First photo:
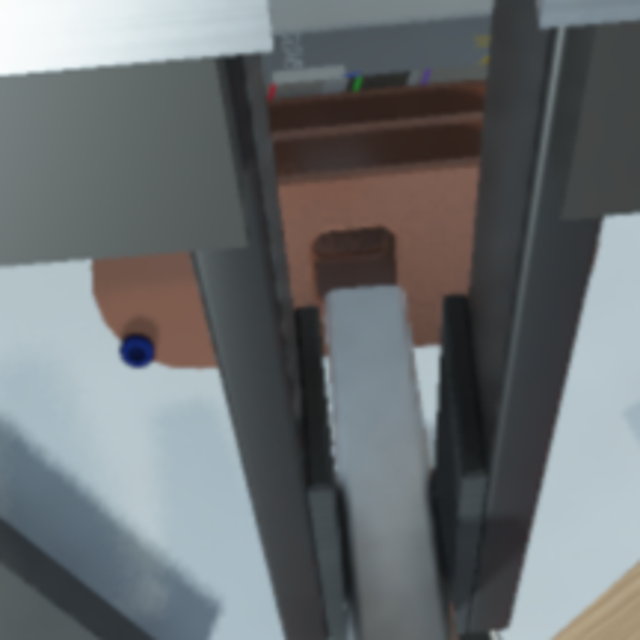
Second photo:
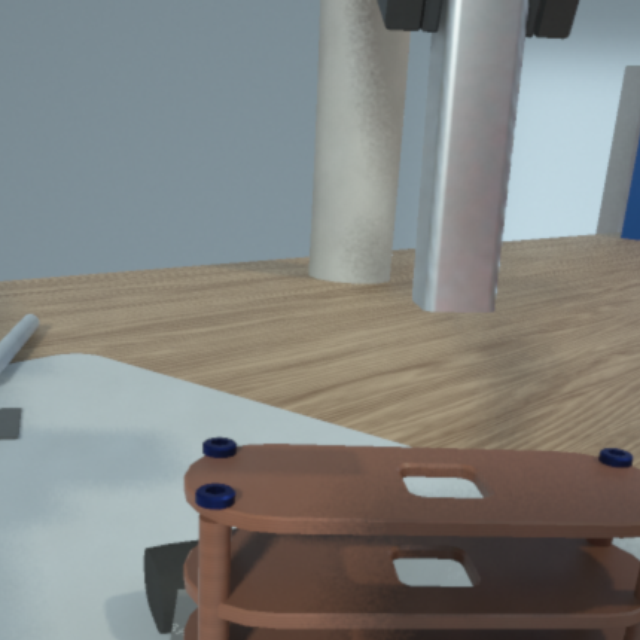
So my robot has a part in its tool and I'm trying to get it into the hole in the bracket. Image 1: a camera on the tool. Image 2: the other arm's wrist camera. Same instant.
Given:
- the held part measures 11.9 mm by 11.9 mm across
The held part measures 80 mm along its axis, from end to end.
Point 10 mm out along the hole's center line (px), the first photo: (361, 300)
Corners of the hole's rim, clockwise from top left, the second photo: (397, 463), (472, 465), (494, 496), (412, 494)
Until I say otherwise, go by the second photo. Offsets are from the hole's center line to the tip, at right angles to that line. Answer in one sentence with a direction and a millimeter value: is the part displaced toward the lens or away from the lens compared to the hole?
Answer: It is displaced 6.1 mm away from the lens.
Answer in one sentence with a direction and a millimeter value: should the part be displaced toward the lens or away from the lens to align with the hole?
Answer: It should be displaced 6.1 mm toward the lens.
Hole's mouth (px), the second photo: (444, 479)
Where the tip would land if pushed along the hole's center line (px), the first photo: (350, 232)
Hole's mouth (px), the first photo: (356, 269)
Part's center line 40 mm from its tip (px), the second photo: (477, 32)
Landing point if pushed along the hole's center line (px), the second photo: (433, 464)
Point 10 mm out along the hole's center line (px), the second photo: (450, 423)
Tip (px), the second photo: (452, 304)
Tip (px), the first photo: (366, 324)
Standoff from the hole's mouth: 28.4 mm
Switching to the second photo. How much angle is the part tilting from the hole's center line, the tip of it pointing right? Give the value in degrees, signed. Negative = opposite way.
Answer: 1
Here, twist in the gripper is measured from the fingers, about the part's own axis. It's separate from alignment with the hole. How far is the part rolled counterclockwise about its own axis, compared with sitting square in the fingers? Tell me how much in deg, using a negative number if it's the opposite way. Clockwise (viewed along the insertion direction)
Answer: 0
